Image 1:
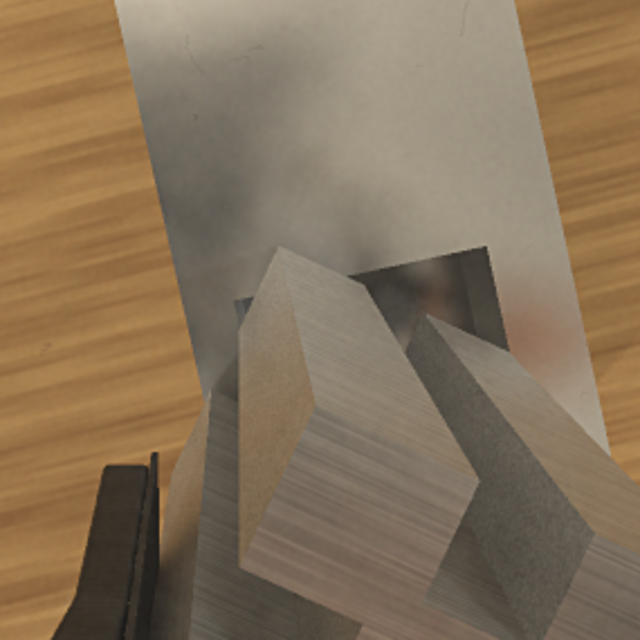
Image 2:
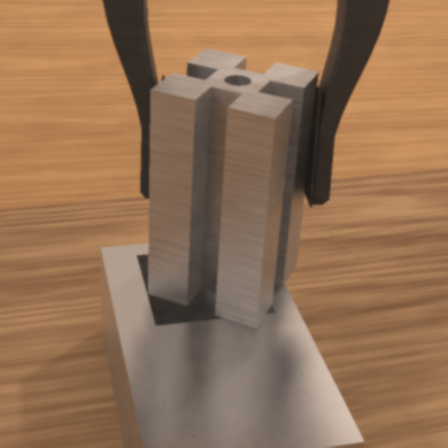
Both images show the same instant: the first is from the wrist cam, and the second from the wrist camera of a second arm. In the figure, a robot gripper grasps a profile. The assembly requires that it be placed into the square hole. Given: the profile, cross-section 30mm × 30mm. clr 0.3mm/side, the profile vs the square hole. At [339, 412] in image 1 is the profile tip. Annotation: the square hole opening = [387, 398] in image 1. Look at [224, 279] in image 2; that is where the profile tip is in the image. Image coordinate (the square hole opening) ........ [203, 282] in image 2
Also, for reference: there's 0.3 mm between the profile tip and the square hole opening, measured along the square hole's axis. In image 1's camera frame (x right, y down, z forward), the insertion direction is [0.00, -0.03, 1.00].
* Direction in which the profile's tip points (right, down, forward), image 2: [-0.05, 0.87, 0.49]
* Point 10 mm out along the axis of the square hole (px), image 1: [400, 428]
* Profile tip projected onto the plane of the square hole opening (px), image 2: [224, 279]

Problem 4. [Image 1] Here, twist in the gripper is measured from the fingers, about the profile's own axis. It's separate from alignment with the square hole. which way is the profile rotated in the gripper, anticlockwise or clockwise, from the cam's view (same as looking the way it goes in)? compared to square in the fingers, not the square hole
clockwise

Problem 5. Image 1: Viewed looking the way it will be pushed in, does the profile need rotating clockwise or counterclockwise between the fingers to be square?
counterclockwise
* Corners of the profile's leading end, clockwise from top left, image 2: [197, 236], [296, 265], [256, 328], [147, 293]
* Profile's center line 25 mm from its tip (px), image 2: [230, 198]

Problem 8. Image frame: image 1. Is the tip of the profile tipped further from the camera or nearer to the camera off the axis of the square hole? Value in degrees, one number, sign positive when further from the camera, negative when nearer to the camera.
0
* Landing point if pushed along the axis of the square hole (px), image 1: [339, 411]

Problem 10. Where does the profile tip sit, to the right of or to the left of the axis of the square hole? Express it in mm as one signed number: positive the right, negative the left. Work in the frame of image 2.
6
